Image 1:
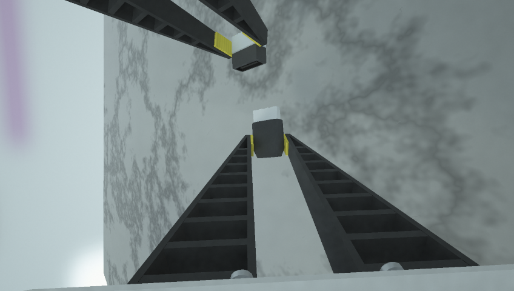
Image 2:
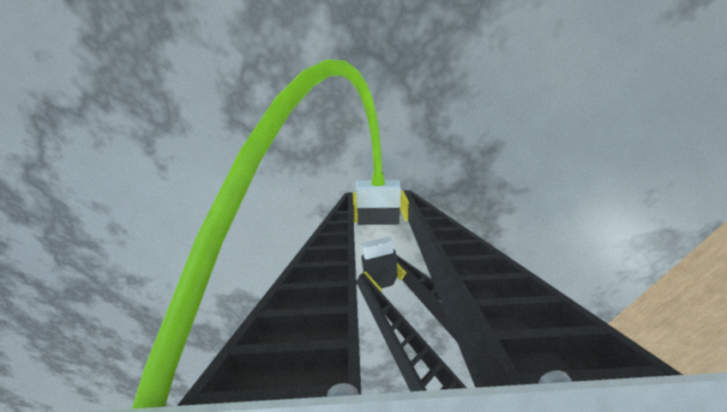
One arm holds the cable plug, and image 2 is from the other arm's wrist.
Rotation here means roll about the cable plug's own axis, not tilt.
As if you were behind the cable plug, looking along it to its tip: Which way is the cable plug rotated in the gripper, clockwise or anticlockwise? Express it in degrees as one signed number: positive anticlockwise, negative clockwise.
29.4
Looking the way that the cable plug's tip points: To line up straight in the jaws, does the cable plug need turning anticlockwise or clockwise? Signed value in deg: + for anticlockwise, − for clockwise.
-29.4
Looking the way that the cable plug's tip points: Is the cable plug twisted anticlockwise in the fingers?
yes
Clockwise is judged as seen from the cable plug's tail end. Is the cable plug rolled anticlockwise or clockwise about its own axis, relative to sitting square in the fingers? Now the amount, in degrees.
29.4 degrees anticlockwise
